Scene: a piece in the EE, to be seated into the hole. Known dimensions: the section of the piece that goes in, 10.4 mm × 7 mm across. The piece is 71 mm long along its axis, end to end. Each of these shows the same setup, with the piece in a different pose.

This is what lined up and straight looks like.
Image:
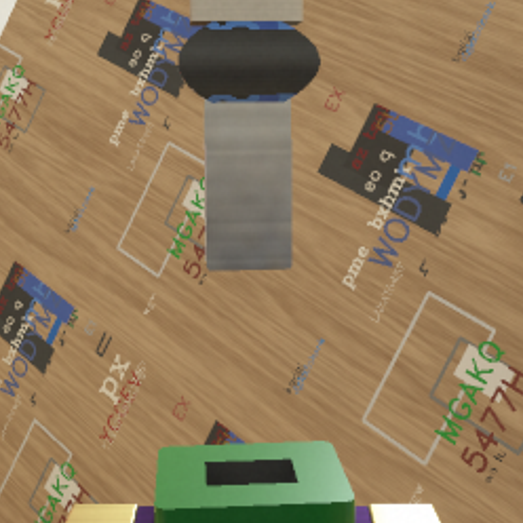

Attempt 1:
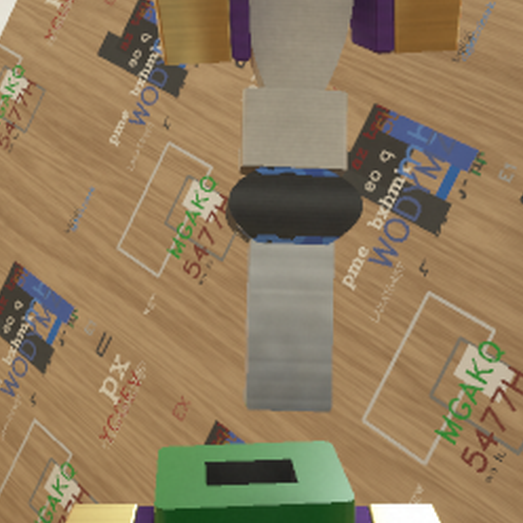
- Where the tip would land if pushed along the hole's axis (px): (286, 475)
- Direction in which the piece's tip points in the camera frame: [-0.03, 0.99, -0.16]

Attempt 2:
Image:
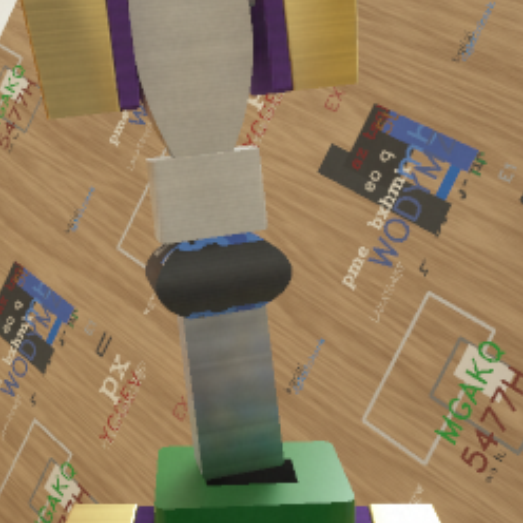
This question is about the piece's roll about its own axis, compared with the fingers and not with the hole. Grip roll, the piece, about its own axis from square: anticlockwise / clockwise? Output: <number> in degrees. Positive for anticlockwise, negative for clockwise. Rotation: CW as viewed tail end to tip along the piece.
0
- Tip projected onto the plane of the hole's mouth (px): (239, 468)
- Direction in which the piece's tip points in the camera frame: [0.12, 0.99, 0.08]

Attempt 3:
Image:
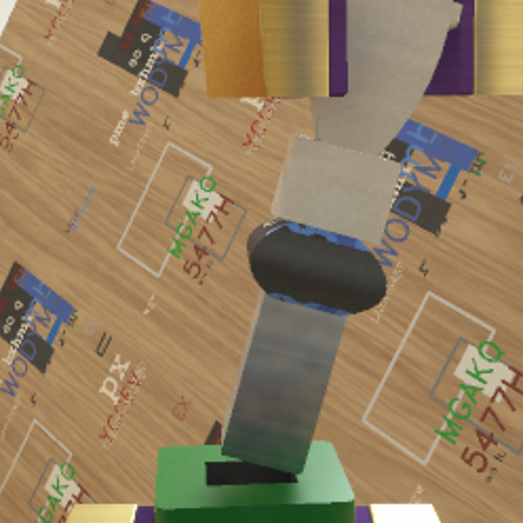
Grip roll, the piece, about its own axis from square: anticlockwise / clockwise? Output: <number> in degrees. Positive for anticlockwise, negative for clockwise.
-28
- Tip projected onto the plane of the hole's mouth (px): (260, 475)
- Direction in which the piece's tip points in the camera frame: [-0.26, 0.96, 0.06]
